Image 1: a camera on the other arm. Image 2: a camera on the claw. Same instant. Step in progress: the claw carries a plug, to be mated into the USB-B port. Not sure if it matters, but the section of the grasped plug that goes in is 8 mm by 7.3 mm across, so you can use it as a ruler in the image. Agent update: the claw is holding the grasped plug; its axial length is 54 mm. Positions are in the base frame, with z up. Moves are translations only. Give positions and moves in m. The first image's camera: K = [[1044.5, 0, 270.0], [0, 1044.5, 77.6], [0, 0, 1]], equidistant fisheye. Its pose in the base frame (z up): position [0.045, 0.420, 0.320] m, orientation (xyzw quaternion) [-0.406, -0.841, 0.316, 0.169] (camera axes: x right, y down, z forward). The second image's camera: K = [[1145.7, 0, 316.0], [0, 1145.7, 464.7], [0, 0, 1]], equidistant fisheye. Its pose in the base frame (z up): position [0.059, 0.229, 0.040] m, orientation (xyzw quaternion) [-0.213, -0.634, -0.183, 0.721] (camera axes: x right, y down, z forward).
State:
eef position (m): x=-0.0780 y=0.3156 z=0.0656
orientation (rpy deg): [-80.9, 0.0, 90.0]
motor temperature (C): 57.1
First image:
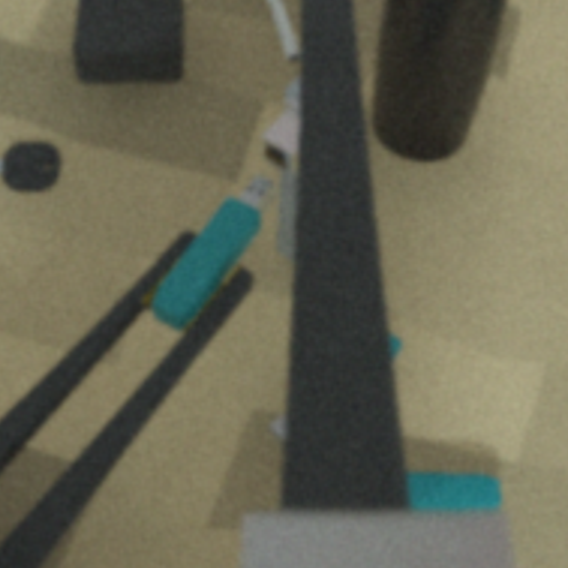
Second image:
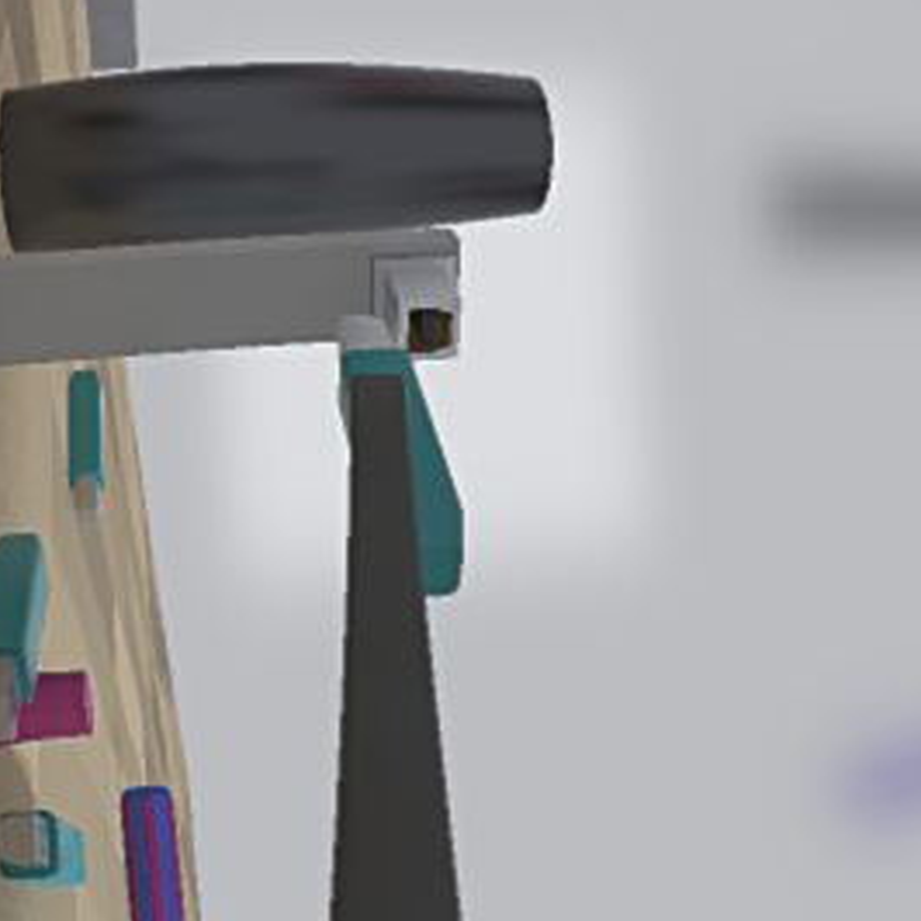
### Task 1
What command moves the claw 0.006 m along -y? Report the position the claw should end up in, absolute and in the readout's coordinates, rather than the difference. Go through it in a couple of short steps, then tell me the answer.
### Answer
Now at x=-0.0780 y=0.3156 z=0.0656
Move by x=0.0000 y=-0.0060 z=0.0000
x: -0.0780 + 0.0000 = -0.0780
y: 0.3156 - 0.0060 = 0.3096
z: 0.0656 + 0.0000 = 0.0656
Answer: x=-0.0780 y=0.3096 z=0.0656
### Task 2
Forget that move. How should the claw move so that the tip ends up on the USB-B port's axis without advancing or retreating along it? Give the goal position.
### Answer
x=-0.0780 y=0.3170 z=0.0778
